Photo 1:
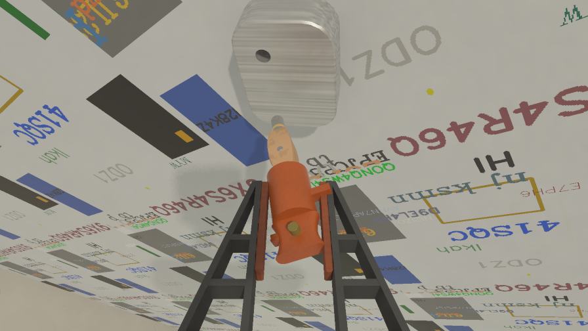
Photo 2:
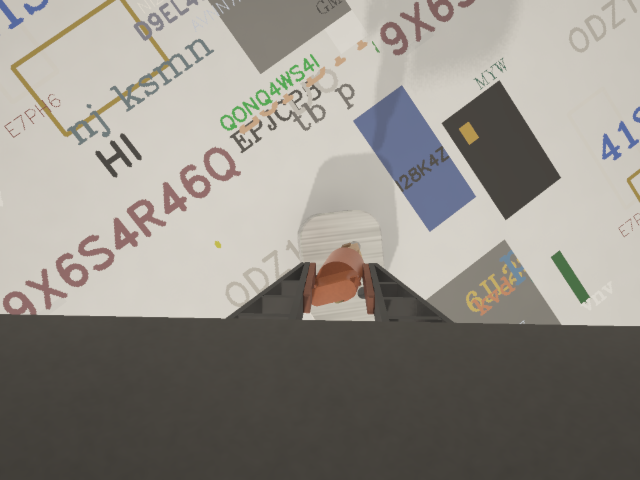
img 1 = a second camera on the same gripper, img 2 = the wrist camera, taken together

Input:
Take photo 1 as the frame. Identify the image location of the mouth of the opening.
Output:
[263, 56]

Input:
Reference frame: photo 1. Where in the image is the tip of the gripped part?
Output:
[277, 120]

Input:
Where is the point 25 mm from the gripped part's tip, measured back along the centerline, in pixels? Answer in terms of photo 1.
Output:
[285, 163]

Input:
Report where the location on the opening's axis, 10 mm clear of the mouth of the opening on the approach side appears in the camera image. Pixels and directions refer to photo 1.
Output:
[256, 73]

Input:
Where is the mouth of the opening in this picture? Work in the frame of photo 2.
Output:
[363, 292]

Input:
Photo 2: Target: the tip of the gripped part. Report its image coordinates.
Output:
[354, 246]

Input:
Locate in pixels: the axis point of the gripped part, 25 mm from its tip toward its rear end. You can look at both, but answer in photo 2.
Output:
[347, 261]

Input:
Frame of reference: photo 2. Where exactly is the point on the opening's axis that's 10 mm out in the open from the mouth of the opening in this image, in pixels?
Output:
[368, 296]

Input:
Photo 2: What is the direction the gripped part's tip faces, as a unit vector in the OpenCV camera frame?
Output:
[0.19, -0.22, 0.96]

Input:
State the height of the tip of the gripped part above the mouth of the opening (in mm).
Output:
11

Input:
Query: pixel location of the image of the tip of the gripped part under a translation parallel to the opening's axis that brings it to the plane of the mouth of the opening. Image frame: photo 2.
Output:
[350, 244]

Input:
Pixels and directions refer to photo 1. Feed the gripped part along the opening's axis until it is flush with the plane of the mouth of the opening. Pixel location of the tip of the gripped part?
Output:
[282, 101]

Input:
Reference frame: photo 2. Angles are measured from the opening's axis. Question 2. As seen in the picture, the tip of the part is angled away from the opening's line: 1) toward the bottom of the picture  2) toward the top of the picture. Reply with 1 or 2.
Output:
2

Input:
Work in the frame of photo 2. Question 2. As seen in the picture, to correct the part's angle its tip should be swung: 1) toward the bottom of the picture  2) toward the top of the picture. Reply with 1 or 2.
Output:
1

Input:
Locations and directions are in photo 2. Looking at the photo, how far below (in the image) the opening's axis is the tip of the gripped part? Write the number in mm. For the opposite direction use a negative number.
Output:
-23

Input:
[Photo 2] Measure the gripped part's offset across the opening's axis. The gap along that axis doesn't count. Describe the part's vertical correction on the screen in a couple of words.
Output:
Move it down

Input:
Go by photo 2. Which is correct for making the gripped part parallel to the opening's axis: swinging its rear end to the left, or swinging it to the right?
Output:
right

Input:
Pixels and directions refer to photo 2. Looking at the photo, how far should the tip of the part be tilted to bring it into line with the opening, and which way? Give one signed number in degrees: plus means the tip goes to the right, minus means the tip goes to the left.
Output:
-18.4°

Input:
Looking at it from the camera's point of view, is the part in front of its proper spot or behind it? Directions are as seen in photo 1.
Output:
behind

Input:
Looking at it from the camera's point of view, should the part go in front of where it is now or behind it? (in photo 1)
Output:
front
